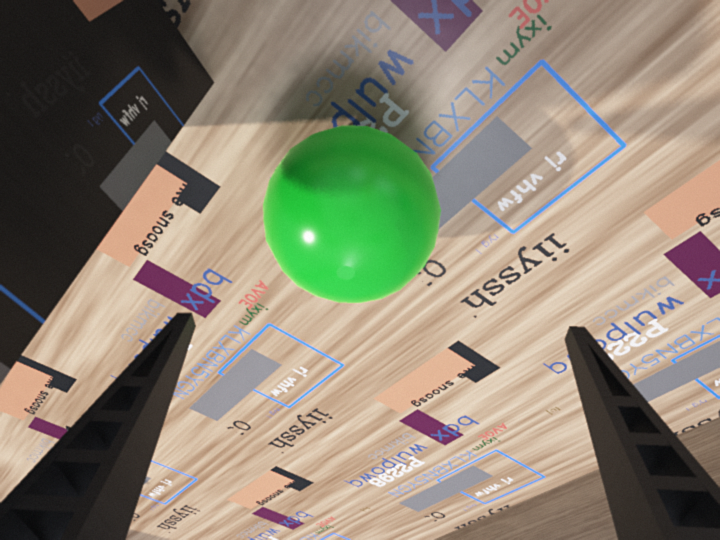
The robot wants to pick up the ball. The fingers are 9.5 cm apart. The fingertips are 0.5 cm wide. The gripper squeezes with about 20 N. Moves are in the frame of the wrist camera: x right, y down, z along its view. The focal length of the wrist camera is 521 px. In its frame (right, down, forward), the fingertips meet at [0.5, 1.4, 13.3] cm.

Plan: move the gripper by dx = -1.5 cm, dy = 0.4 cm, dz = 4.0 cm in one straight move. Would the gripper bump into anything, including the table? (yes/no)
no

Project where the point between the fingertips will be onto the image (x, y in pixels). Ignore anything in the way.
[328, 323]

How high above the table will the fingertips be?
7.7 cm

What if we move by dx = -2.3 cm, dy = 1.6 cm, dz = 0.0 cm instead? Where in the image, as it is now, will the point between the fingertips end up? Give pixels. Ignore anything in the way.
[287, 390]

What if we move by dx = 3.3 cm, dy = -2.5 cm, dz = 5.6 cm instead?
[465, 239]

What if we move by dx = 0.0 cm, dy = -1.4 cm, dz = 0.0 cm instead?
[377, 271]
